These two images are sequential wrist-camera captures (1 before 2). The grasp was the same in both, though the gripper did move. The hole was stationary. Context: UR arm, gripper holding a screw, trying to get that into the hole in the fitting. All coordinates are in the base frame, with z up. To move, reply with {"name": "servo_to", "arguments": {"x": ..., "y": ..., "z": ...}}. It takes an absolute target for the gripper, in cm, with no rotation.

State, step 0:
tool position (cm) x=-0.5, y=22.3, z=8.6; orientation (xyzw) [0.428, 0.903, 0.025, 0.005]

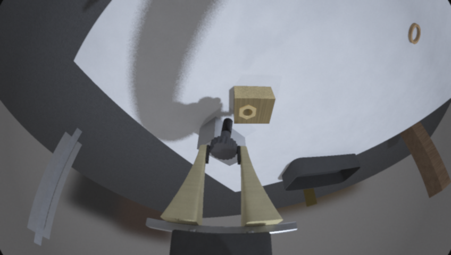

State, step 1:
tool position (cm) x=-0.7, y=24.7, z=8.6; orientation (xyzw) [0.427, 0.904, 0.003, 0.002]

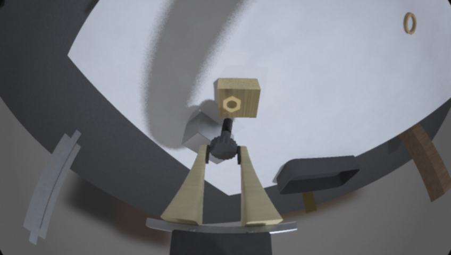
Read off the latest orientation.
[0.427, 0.904, 0.003, 0.002]

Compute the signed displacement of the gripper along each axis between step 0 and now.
x=-0.2, y=2.4, z=0.0
